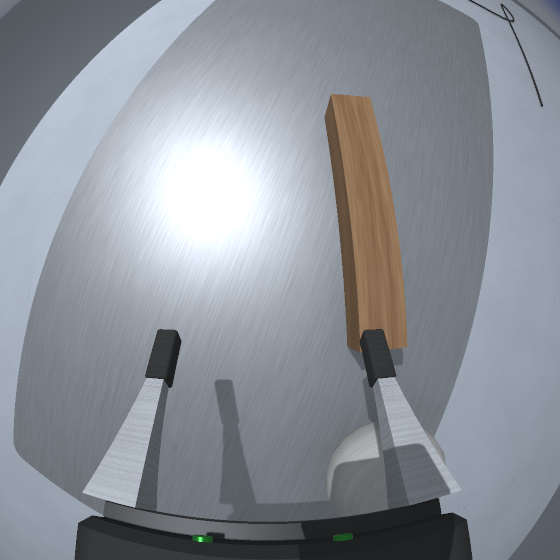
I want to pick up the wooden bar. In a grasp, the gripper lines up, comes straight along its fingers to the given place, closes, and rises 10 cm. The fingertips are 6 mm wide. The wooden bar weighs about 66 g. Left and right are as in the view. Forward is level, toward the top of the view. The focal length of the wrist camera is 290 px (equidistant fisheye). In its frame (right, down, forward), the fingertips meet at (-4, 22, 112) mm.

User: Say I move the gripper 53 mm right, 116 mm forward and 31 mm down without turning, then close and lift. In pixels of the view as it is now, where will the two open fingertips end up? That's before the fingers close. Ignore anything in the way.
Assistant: (299, 130) and (411, 141)

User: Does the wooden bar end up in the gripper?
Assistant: Yes

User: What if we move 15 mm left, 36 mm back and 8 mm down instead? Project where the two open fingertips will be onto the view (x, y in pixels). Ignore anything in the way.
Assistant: (156, 410) and (320, 415)

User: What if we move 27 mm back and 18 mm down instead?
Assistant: (193, 389) and (348, 388)
